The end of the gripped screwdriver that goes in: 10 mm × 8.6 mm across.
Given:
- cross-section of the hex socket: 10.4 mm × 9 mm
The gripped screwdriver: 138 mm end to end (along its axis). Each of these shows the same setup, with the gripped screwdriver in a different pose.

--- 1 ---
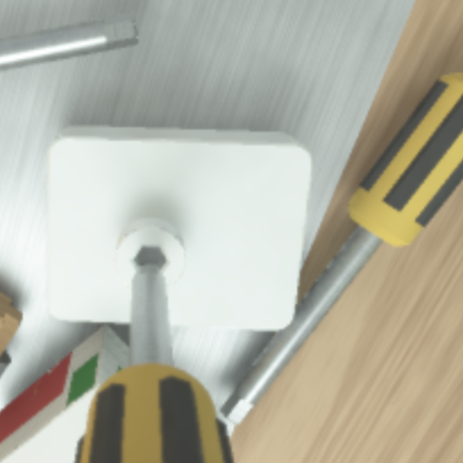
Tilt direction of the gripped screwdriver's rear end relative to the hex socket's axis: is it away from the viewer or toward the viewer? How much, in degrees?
0°
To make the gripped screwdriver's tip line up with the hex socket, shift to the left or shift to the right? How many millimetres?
Right, 0.6 mm
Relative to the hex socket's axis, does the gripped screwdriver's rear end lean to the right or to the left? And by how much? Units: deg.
0°
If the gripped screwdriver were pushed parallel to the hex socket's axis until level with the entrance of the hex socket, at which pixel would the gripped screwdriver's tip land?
(148, 266)

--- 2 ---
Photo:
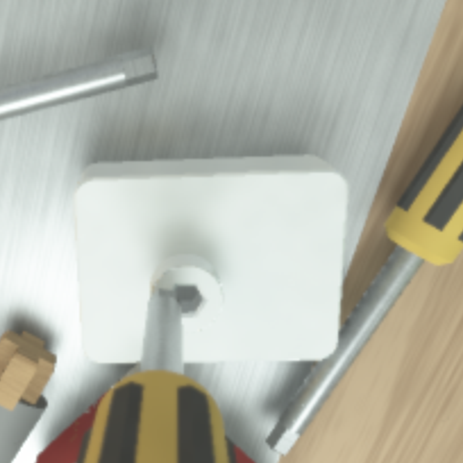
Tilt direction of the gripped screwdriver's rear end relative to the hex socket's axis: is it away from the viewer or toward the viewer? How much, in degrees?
Toward, 4°
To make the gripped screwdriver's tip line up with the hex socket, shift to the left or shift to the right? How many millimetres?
Right, 6.6 mm
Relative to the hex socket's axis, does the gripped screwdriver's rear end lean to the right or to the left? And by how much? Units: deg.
Left, 2°
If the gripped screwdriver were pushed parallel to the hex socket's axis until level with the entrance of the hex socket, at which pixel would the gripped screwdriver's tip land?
(164, 300)

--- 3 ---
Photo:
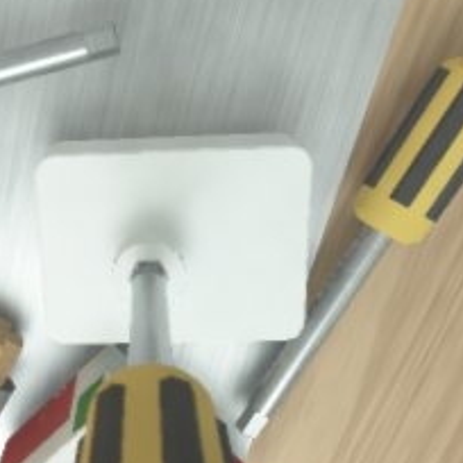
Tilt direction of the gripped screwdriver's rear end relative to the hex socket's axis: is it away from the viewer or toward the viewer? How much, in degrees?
0°
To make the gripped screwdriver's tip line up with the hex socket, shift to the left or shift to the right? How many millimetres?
0.0 mm
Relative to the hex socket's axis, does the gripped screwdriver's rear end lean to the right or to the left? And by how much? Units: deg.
0°
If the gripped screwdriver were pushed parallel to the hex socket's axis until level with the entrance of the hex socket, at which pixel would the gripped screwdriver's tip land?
(148, 278)

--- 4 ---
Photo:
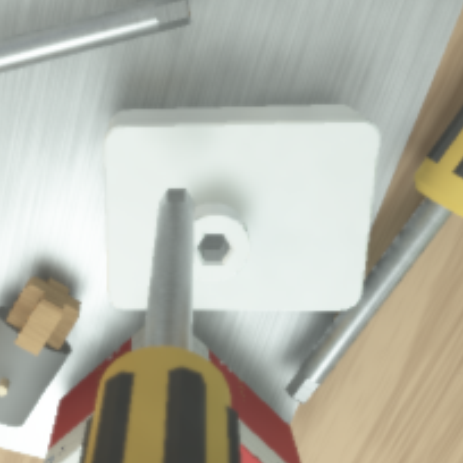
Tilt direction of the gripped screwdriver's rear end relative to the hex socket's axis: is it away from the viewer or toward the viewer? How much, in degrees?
Away, 8°
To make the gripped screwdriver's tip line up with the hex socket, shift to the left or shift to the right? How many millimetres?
Right, 8.7 mm
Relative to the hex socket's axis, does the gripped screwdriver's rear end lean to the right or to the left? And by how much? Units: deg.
Left, 4°
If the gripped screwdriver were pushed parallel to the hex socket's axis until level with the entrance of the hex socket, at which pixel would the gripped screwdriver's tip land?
(175, 190)

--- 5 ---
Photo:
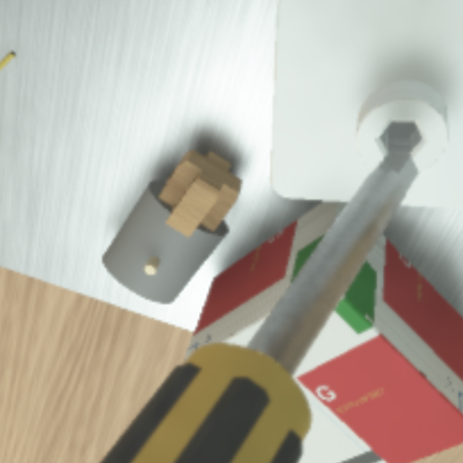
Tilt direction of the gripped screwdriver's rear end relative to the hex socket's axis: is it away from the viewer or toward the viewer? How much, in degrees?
Away, 1°
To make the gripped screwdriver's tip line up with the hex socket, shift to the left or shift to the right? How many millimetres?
Right, 0.3 mm
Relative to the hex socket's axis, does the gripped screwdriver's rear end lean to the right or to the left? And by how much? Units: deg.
Left, 16°
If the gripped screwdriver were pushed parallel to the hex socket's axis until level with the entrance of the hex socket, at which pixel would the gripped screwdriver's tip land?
(399, 146)

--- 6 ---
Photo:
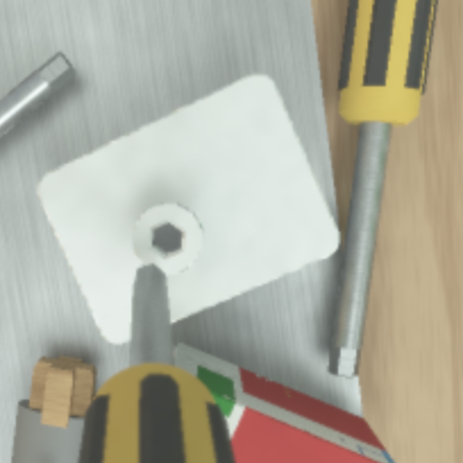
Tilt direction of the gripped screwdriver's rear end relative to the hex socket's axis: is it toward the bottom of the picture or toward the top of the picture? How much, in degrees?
Down, 11°
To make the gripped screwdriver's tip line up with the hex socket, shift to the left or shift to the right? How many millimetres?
Right, 4.4 mm
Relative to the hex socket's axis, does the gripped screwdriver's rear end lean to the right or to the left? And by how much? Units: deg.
Right, 5°
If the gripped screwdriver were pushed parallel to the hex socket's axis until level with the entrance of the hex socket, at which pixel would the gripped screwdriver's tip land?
(152, 274)

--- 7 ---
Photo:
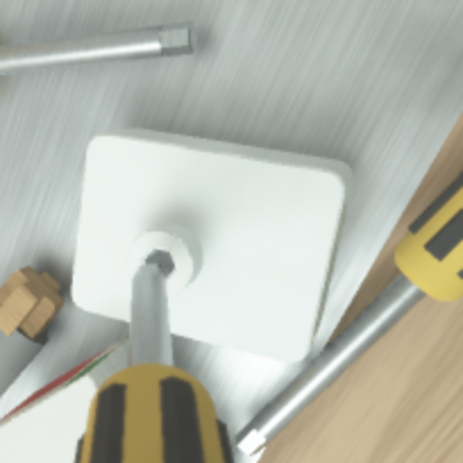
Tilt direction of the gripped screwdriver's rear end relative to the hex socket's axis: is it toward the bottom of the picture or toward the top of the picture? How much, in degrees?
Down, 3°
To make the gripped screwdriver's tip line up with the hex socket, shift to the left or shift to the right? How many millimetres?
Left, 1.3 mm
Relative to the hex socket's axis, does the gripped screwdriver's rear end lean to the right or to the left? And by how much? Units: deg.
Right, 20°
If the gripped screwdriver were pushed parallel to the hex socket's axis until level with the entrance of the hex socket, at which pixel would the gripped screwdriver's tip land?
(162, 268)

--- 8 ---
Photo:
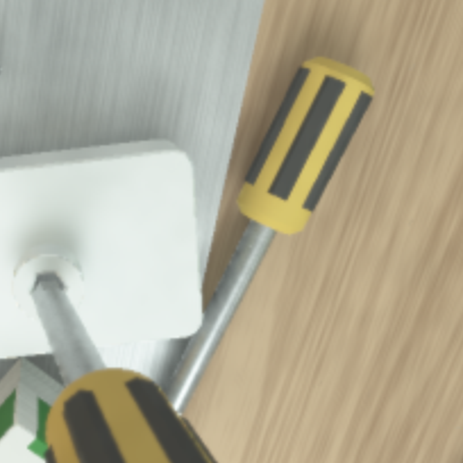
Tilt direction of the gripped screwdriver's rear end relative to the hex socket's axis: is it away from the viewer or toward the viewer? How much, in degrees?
Toward, 1°
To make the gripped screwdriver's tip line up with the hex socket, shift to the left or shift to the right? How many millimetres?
Right, 0.1 mm
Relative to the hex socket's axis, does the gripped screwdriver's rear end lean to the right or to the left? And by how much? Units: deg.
Right, 8°
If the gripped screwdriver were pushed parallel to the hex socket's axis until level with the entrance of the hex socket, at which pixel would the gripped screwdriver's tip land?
(48, 289)
